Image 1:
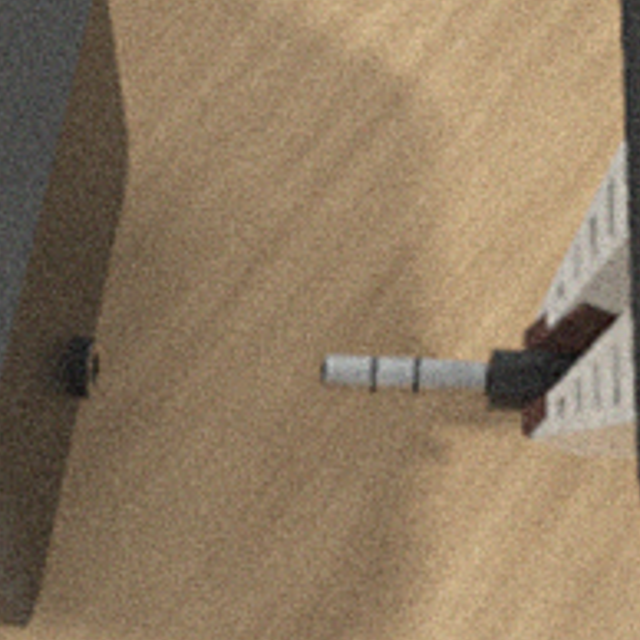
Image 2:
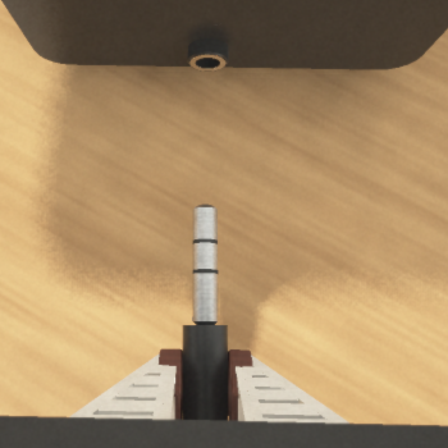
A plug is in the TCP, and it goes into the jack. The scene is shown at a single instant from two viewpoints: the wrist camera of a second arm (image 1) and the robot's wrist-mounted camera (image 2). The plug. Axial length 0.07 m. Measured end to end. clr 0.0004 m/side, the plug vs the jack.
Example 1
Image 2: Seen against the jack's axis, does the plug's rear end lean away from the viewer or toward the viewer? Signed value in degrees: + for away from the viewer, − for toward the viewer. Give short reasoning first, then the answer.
If it were straight, the plug would be seen about 80° from end-on
It's seen about 77° from end-on
Its rear end leans 80 - 77 = 3° toward the viewer, so its tip points away from the viewer
=> -3
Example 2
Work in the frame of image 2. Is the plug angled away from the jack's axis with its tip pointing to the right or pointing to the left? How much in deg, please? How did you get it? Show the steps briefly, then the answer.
Tip at (205, 206)
30 mm back along its center line: (205, 325)
If it were straight, that would be at (201, 324)
The difference has a component of 3.6 px to the right
At about 4.05 px/mm, that's 3.6 / 4.05 = 0.9 mm
Its rear end leans asin(0.9 / 30) = 2° that way, so its tip points to the left
=> 2 deg left
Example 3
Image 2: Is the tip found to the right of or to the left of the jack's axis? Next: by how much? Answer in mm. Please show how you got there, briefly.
Tip at (205, 206), jack at (207, 63)
Gap along the axis ≈ 42.5 mm
Pushed straight in, it lands at (209, 52)
Its miss has a component of 1.6 px to the right
Scale that way ≈ 3.61 px/mm
Offset = 1.6 / 3.61 = 0.4 mm
=> 0.4 mm right
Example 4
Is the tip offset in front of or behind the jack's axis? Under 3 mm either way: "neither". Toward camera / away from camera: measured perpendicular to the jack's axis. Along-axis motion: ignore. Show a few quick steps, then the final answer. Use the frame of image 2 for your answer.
Image 2: tip at (205, 206), jack at (207, 63)
Image 1: tip at (321, 371), jack at (95, 369)
Let g be the gap along the axis, d the offset away from image 2's camera, and s the offset to the right in image 2
s ≈ 0.4 mm
In image 2 it looks 35.3 mm out along the axis: 0.9 g + 0.44 d = 35.3
In image 1 it looks -3.7 mm across the axis (down is positive): 0.51 d - 0.86 s = -3.7
Solving: g = 42.4 mm, d = -6.6 mm
=> in front
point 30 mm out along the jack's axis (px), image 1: (253, 385)
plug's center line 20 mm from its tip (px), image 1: (432, 376)
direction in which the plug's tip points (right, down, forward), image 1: [-0.99, -0.06, 0.11]
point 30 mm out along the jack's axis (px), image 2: (204, 165)
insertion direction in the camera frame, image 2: [0.04, -0.99, 0.15]
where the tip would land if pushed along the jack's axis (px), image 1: (90, 348)
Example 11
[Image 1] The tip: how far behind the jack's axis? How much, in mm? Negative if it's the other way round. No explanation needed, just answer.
-5.3
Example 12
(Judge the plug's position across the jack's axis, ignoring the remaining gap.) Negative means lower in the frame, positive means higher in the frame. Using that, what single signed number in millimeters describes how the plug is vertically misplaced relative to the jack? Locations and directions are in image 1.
+3.7 mm
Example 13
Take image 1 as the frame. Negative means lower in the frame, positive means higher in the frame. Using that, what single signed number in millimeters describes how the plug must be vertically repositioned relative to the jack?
-3.7 mm
